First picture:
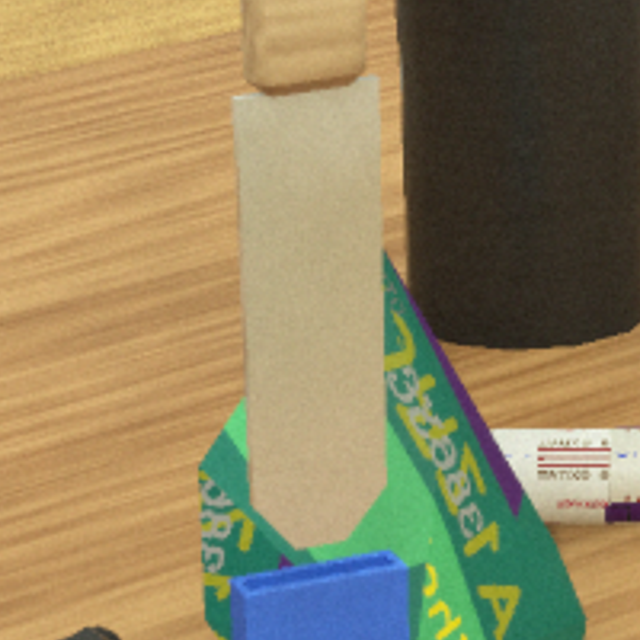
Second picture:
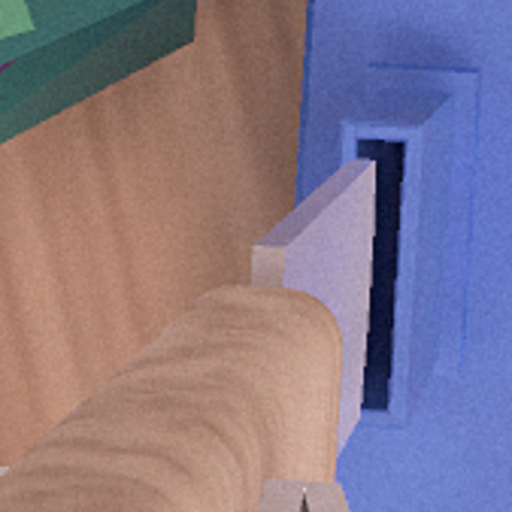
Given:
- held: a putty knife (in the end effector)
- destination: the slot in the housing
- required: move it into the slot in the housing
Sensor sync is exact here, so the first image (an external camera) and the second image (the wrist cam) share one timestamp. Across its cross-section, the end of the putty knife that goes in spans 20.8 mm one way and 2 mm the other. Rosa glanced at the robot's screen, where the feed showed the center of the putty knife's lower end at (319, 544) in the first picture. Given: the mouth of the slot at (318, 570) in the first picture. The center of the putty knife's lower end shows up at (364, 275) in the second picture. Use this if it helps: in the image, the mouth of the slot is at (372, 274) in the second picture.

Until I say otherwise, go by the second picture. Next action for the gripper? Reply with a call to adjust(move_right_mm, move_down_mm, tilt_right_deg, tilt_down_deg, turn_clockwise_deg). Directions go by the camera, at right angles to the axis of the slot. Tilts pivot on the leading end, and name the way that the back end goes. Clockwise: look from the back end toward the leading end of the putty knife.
adjust(0.2, 0.5, 0, 0, 0)
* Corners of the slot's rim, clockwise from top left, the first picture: (241, 579), (384, 553), (394, 562), (250, 589)
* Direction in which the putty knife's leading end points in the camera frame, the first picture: [0.10, 0.89, 0.45]
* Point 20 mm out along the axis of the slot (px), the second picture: (348, 306)
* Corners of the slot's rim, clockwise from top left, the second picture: (356, 138), (404, 141), (387, 411), (339, 408)
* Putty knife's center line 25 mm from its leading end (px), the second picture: (333, 317)
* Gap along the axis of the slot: 4.2 mm
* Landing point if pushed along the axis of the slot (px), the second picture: (369, 269)
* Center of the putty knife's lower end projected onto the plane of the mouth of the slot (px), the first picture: (320, 569)
